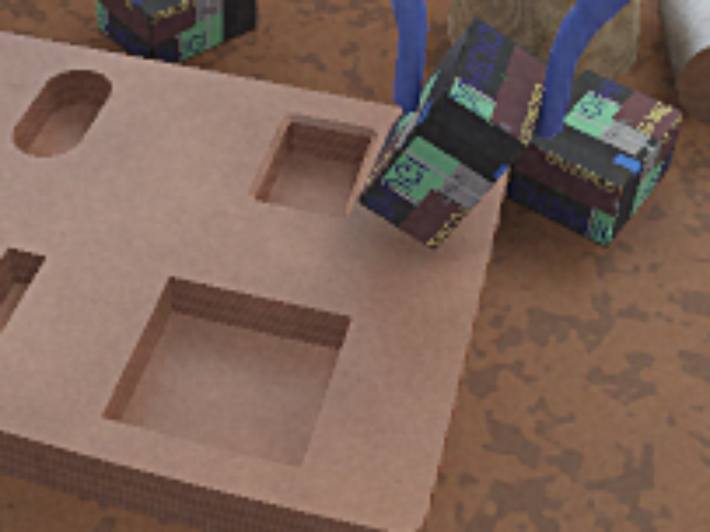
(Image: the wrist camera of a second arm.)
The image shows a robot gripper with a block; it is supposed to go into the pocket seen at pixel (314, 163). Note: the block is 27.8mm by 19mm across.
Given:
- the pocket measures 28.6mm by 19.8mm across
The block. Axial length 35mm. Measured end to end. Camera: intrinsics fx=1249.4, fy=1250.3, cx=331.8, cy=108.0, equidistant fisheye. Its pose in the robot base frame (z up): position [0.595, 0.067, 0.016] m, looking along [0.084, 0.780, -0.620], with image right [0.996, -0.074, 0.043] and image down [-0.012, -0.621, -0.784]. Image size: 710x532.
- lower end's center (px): (412, 186)
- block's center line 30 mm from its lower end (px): (488, 94)
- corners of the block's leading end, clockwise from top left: (392, 126), (461, 170), (433, 250), (358, 203)
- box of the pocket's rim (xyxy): [253, 116, 372, 213]
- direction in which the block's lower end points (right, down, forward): [-0.45, 0.63, 0.63]
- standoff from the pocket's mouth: 9 mm
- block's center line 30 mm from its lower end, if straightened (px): (425, 71)
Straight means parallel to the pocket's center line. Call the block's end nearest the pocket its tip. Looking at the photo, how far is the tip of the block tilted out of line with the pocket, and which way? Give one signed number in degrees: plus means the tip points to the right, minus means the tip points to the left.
-25°
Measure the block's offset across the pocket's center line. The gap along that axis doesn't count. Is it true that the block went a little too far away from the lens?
No
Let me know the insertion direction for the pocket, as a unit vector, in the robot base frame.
[0.00, 0.00, -1.00]
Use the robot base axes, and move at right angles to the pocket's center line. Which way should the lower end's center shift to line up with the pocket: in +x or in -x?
-x
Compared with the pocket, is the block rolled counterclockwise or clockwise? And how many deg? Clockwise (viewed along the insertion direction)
clockwise, 3°
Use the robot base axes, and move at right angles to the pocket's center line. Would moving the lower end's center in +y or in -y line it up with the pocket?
+y
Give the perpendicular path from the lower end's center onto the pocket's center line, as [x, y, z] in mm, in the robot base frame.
[-19.0, 17.8, 0.0]
